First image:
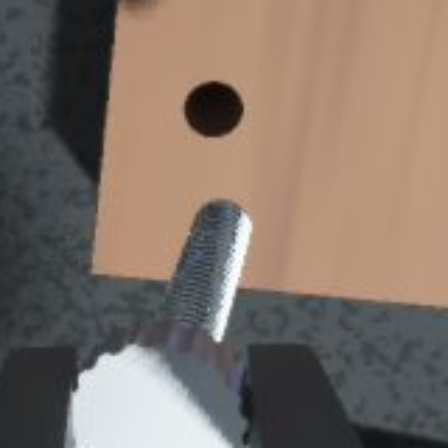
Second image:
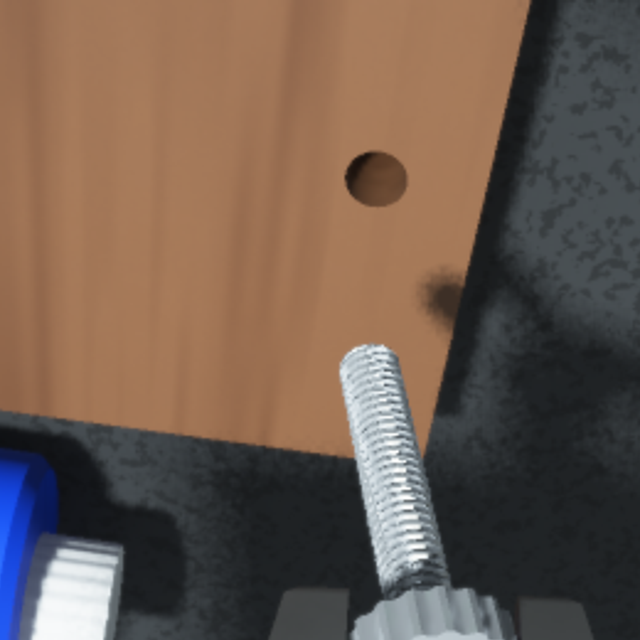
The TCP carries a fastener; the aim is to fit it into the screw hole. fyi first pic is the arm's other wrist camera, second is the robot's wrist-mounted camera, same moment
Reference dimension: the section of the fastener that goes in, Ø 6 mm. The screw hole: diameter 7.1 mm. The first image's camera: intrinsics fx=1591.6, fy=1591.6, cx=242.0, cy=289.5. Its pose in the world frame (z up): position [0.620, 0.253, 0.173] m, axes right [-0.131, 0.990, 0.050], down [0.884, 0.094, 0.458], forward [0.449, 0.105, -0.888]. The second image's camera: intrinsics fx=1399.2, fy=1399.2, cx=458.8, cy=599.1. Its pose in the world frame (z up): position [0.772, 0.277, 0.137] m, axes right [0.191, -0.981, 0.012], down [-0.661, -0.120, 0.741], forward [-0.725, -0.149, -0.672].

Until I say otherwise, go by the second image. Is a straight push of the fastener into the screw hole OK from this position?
Not yet. Swing the fastener's back end 10 deg left, pivoting on its tip. Then guide it straight in.
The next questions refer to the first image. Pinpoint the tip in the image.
x=222, y=224
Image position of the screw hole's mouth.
x=213, y=109
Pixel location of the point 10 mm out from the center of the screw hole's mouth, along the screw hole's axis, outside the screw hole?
x=216, y=141
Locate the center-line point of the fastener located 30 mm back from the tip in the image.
x=176, y=366
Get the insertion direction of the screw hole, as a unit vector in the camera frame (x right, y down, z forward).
[-0.05, -0.46, 0.89]
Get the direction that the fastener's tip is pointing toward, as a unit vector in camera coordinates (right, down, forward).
[0.12, -0.43, 0.89]
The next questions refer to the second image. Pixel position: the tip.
x=369, y=365
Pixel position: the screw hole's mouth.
x=376, y=179
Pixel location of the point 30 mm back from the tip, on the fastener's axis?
x=418, y=597
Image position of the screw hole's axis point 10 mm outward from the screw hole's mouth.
x=373, y=229
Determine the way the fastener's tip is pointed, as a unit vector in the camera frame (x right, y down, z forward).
[-0.18, -0.75, 0.63]
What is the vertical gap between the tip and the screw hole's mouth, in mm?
33 mm
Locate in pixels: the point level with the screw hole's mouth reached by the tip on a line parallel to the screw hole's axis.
x=378, y=182
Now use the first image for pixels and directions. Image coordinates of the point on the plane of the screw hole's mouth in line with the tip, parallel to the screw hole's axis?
x=211, y=107
